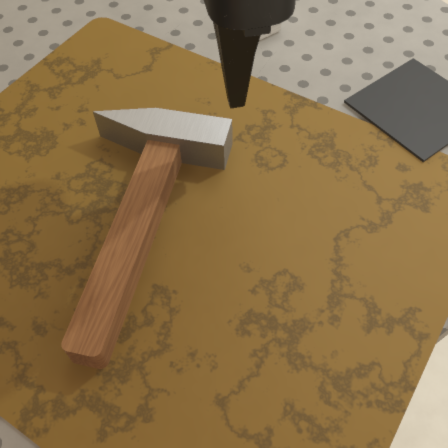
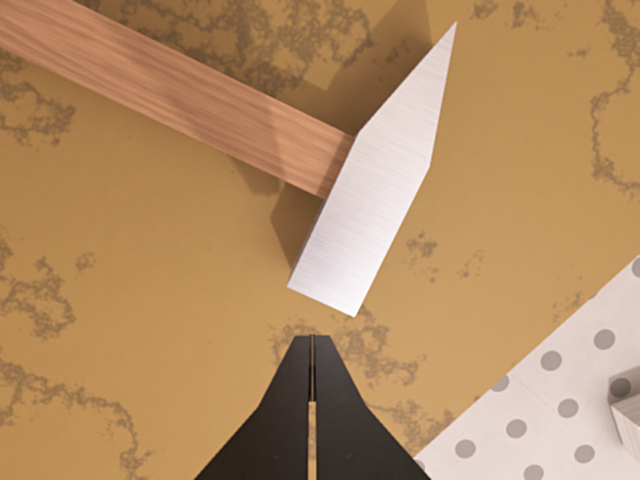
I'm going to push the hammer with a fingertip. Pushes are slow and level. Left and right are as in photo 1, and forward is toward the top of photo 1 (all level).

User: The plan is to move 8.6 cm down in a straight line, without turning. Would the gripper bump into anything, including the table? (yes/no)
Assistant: yes
